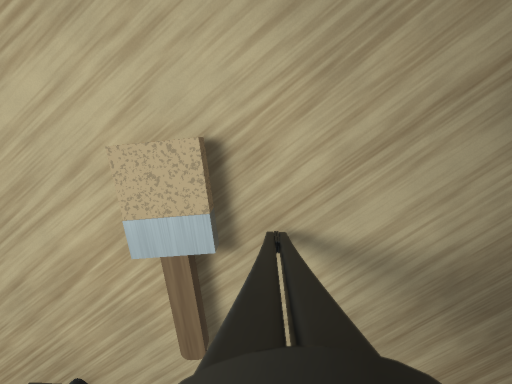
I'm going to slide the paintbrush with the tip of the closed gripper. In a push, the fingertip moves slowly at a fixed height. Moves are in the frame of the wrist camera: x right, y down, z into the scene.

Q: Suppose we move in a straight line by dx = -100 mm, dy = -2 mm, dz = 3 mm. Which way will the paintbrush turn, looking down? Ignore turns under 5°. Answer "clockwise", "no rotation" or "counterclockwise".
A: counterclockwise
